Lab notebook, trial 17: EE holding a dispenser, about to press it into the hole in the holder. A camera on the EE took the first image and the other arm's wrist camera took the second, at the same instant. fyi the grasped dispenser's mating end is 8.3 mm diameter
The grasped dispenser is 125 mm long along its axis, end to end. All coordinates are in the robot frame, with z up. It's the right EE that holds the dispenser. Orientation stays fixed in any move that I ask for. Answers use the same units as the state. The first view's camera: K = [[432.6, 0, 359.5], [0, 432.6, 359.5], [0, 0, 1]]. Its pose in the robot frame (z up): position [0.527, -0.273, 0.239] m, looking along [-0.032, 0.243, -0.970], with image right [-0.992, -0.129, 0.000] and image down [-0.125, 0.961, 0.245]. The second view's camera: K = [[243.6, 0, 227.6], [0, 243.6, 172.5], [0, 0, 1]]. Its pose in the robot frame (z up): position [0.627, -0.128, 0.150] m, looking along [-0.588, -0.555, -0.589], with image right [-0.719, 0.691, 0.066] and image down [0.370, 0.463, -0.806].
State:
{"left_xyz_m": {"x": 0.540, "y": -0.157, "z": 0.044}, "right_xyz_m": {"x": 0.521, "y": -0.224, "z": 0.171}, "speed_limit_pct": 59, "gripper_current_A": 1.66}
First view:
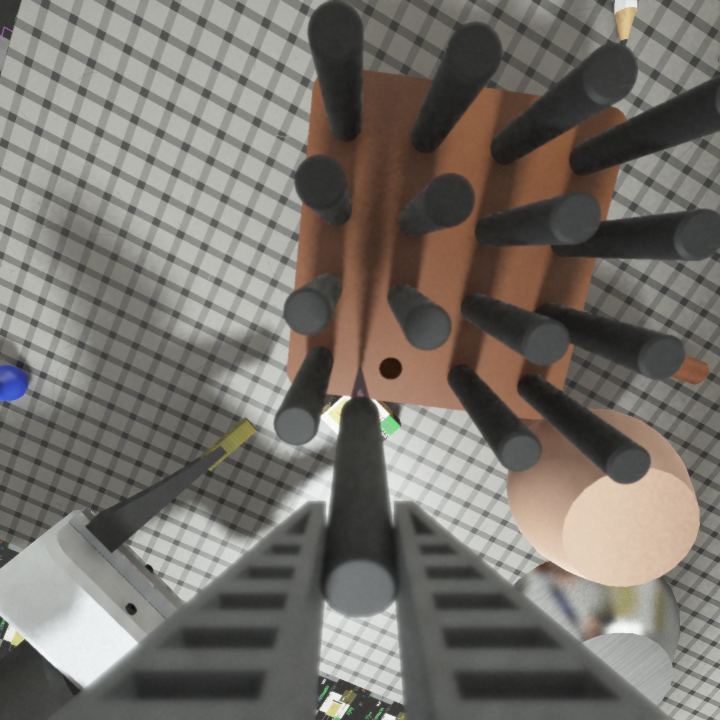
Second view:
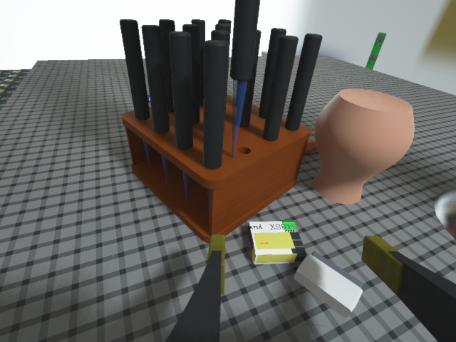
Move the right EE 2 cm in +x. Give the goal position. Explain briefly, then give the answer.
Now at {"x": 0.521, "y": -0.224, "z": 0.171}
Move by {"x": 0.020, "y": 0.000, "z": 0.000}
x: 0.521 + 0.020 = 0.541
y: -0.224 + 0.000 = -0.224
z: 0.171 + 0.000 = 0.171
=> {"x": 0.541, "y": -0.224, "z": 0.171}
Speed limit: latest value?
59%
